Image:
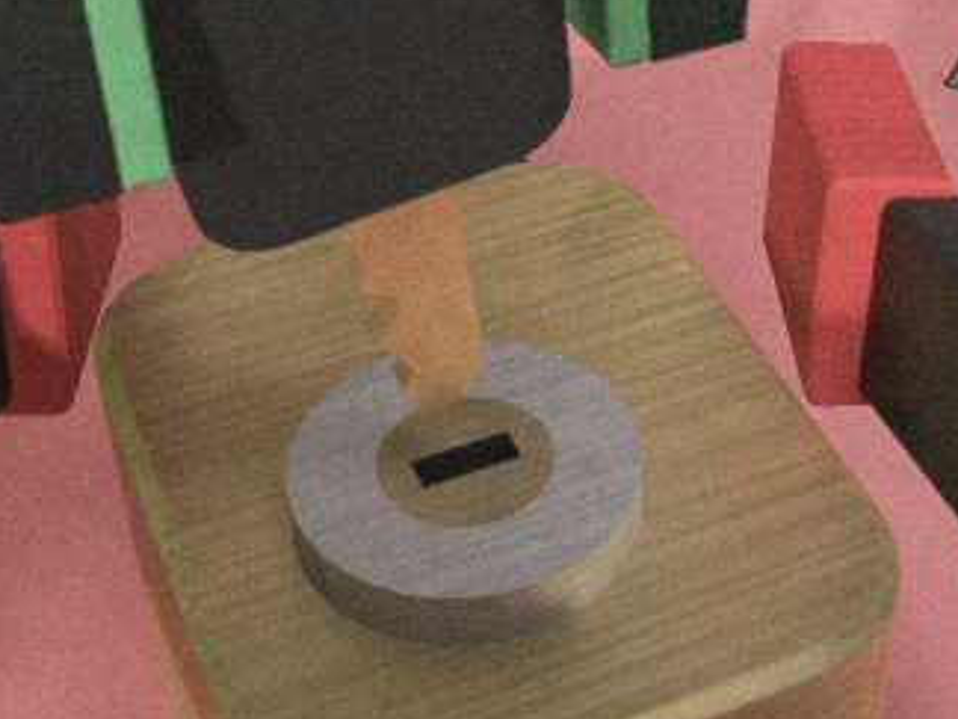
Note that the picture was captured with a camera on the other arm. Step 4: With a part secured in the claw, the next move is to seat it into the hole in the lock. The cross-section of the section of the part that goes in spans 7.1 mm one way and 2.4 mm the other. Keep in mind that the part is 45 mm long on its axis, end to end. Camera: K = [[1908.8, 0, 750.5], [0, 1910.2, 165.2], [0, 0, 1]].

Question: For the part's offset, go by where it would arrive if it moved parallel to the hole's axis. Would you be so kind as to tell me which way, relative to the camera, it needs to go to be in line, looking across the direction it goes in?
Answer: Away from the camera
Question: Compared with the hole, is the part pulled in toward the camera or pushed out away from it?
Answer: Pulled in
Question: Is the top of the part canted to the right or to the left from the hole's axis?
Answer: Left
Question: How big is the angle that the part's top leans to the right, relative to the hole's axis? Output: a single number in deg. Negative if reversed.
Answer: -4.5
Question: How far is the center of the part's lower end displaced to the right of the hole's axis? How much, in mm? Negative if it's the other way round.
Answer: -1.9
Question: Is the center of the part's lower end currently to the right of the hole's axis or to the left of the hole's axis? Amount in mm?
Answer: Left, 1.9 mm
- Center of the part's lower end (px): [434, 395]
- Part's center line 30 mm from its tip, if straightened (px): [407, 28]
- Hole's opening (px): [465, 459]
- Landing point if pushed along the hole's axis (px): [442, 503]
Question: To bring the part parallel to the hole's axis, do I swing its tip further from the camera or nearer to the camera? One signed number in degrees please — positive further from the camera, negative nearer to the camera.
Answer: -9.2
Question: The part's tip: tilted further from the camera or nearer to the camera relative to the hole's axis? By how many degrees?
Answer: Further, 9.2 degrees
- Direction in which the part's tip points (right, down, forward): [0.00, 0.68, 0.74]
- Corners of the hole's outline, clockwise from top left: [409, 462], [507, 431], [521, 456], [423, 489]
